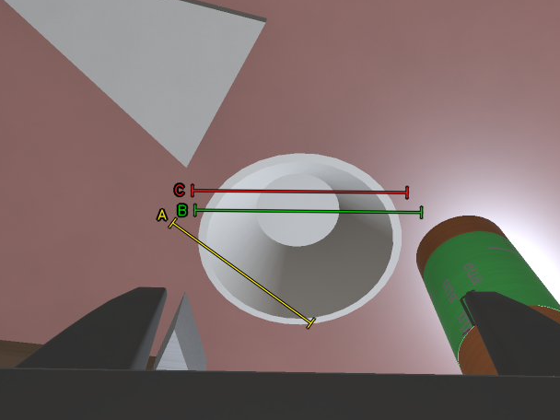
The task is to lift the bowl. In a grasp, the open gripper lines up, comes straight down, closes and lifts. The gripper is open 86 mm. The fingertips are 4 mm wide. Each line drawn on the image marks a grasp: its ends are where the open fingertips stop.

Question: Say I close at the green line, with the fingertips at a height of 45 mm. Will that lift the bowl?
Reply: No.
